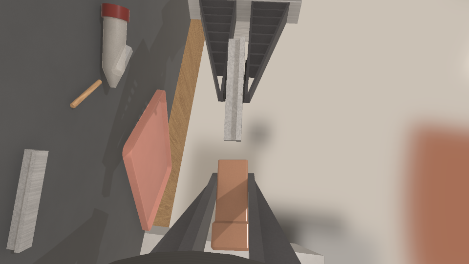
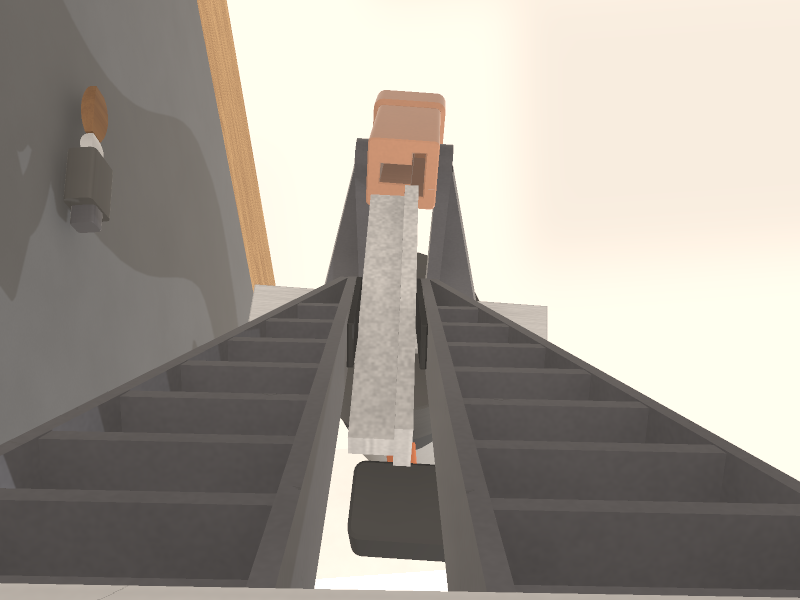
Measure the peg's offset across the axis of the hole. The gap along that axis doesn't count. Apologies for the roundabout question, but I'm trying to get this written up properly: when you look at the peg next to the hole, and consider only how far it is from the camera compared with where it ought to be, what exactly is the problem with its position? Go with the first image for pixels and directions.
It's too close to the camera
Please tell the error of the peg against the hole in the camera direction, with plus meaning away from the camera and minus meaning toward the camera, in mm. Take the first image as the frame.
-2.3 mm
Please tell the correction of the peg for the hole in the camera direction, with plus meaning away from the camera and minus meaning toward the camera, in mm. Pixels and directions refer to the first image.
+2.3 mm
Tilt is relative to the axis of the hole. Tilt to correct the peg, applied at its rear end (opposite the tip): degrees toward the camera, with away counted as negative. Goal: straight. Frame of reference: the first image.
-17.2°
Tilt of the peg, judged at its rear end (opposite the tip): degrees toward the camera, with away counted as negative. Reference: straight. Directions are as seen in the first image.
17.2°
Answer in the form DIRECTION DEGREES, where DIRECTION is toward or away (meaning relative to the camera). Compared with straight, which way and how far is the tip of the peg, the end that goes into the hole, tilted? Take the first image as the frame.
away 17.2
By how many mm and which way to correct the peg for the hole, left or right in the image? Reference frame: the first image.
1.2 mm right
